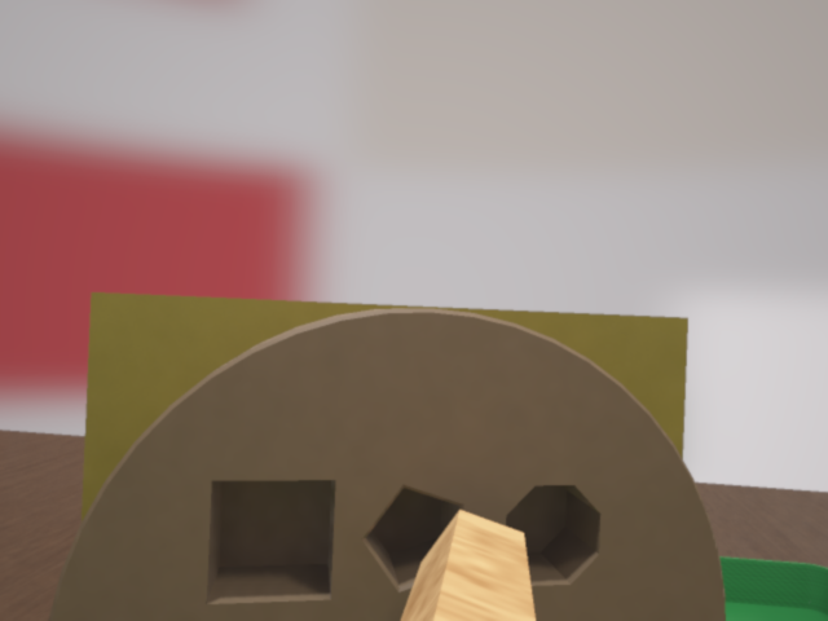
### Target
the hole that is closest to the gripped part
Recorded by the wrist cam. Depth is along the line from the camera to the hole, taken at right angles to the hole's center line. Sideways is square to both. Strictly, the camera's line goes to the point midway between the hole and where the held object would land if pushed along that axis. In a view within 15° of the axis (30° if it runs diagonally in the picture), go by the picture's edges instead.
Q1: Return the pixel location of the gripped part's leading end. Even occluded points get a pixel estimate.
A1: (477, 565)

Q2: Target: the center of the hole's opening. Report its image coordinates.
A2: (418, 538)

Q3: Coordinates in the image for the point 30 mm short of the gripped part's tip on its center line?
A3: (473, 611)

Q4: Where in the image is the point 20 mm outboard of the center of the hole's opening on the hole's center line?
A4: (431, 565)

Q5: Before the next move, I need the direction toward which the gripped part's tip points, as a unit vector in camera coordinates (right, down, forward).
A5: [0.13, 0.06, 0.99]

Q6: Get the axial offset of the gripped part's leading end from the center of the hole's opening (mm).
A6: 18 mm

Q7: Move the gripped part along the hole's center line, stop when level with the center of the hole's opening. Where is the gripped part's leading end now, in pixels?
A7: (461, 540)

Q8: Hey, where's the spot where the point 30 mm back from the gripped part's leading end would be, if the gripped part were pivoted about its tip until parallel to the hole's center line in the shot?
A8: (513, 619)

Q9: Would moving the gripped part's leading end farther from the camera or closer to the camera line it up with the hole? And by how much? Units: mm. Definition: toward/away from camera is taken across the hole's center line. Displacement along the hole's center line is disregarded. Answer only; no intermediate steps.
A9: Closer, 8 mm

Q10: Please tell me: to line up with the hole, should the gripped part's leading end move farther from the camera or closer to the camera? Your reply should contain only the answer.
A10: Closer

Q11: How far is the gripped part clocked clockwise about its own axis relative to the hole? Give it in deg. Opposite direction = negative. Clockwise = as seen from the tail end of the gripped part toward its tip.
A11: -2

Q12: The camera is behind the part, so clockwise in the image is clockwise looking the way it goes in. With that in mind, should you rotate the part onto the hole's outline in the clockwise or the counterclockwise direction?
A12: Rotate it in the clockwise direction.

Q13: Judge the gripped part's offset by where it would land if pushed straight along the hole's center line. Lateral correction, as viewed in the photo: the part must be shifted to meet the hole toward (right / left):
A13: Left

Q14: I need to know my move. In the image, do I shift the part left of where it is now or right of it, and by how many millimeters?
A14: Left of it, 11 mm

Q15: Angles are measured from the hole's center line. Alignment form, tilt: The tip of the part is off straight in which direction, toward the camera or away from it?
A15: The tip is off straight by 12° away from the camera.

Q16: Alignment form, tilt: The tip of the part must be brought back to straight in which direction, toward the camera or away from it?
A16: The tip must be brought back 12° toward the camera.
